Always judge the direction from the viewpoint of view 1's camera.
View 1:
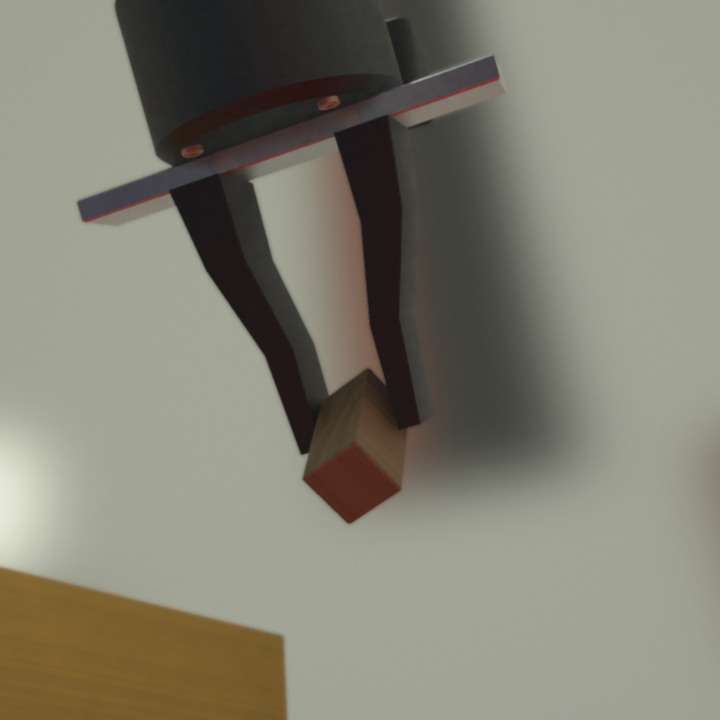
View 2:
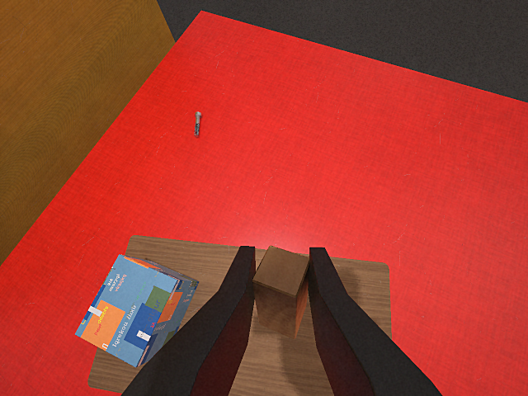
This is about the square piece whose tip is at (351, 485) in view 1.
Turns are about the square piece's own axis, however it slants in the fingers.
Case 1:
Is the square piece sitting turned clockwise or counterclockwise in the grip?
counterclockwise
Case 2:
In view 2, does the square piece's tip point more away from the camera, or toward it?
away
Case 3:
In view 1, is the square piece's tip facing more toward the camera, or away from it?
toward
